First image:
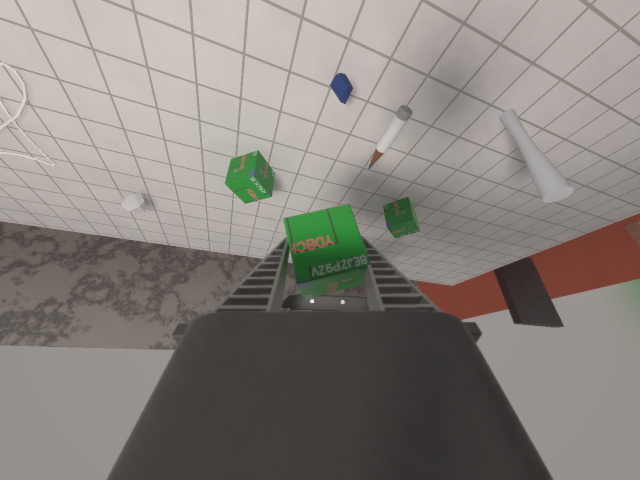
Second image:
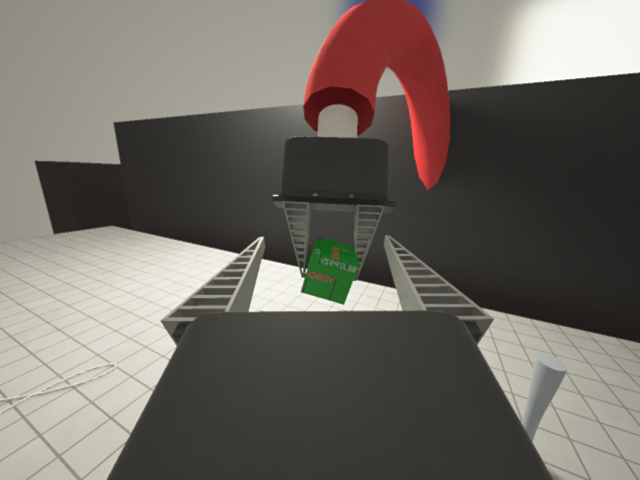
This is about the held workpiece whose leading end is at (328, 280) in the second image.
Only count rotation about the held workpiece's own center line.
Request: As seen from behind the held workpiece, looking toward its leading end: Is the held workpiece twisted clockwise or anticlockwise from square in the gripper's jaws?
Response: Anticlockwise
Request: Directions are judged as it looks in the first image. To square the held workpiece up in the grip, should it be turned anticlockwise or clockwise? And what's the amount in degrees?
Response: Clockwise, 13.9°
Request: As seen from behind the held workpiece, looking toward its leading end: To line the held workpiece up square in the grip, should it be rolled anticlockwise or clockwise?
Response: Clockwise
